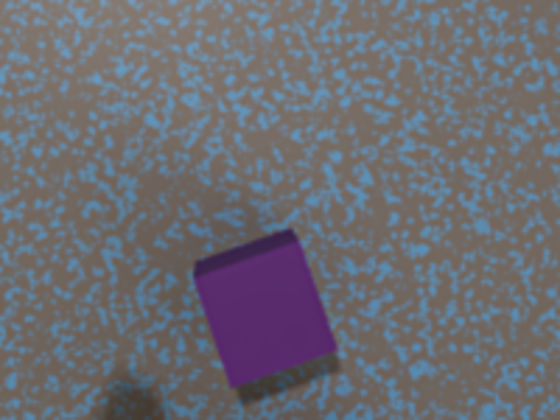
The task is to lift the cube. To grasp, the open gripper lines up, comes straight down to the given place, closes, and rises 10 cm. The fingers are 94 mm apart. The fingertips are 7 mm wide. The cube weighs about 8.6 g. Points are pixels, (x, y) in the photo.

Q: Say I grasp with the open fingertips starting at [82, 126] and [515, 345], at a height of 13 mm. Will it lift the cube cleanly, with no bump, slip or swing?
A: No
